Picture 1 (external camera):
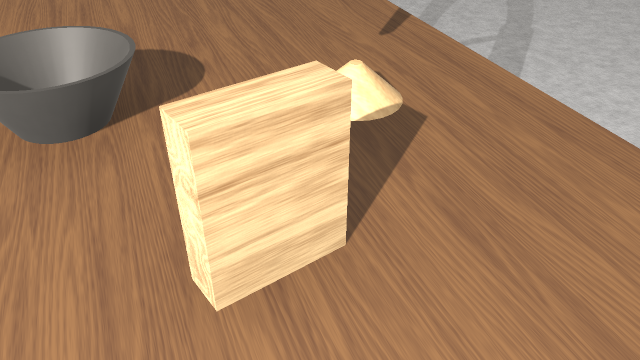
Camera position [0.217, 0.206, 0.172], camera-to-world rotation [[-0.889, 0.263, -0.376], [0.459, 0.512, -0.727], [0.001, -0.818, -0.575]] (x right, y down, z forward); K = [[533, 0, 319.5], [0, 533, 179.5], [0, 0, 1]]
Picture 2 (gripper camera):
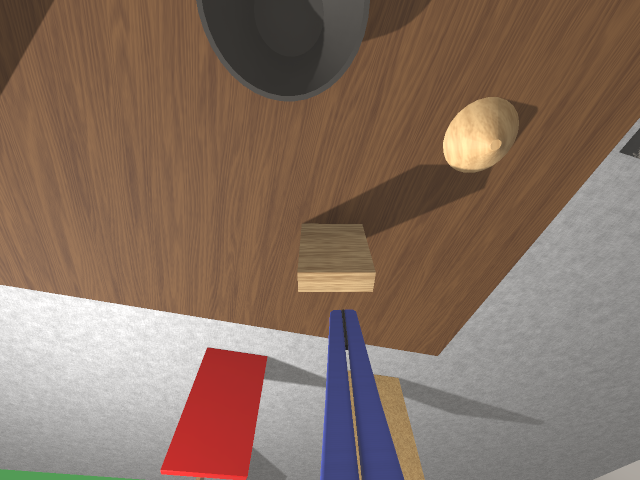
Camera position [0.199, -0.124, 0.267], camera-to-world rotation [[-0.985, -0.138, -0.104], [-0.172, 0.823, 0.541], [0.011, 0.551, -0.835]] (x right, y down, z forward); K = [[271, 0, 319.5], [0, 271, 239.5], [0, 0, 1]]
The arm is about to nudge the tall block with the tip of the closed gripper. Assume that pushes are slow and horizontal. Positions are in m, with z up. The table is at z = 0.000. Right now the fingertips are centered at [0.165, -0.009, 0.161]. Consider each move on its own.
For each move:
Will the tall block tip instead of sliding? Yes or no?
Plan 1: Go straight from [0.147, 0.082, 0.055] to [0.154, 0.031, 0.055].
Yes
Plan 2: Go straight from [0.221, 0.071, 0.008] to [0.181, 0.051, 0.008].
No
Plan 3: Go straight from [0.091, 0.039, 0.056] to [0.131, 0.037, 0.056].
No
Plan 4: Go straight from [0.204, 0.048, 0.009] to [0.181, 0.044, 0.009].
No
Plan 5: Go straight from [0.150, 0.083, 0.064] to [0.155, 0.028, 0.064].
Yes
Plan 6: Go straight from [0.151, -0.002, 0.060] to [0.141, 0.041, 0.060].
Yes
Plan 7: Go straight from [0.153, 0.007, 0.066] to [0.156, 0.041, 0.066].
Yes
